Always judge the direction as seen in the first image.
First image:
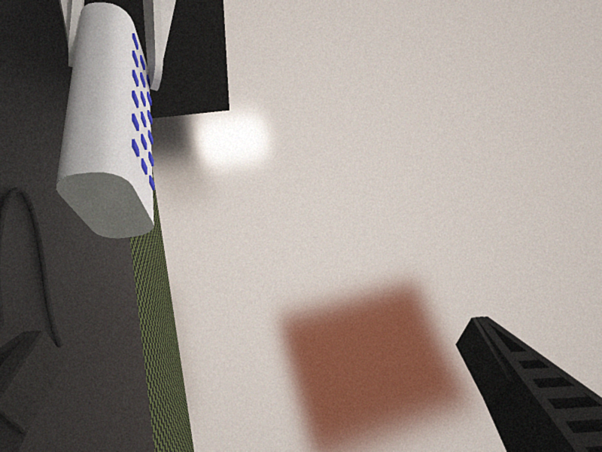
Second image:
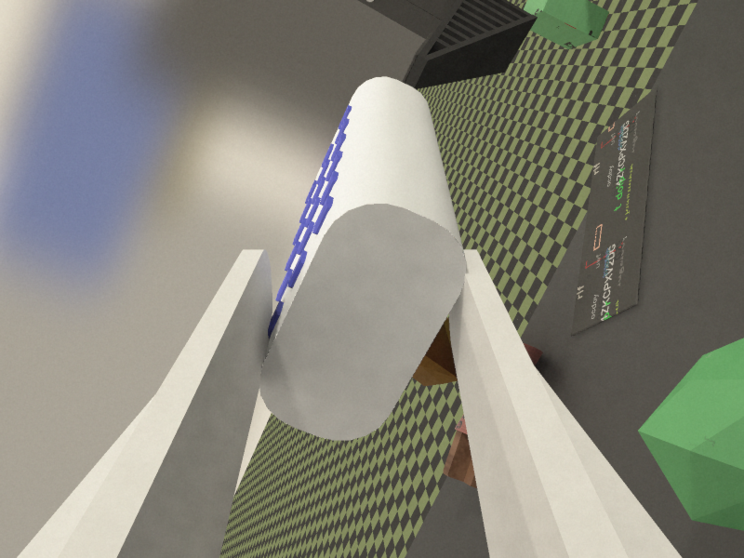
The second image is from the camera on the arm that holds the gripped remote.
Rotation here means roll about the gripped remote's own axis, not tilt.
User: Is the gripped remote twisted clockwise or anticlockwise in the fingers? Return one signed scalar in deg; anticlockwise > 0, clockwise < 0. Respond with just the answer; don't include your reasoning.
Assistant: 24.9

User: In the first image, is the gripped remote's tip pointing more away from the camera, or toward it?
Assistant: toward

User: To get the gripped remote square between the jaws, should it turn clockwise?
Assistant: yes
